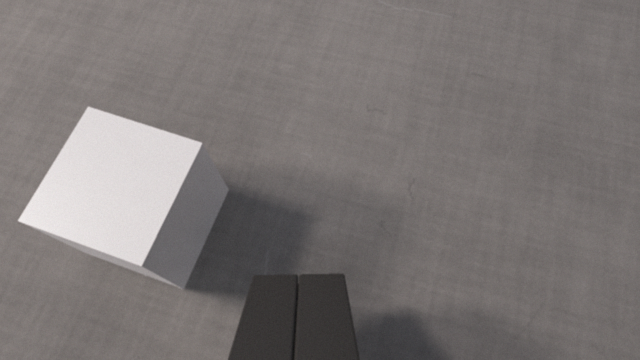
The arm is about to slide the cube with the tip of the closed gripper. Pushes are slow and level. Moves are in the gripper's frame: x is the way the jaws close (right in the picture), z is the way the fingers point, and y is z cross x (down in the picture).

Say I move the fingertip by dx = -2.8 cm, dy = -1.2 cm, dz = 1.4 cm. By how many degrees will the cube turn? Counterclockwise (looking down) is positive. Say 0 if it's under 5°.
0
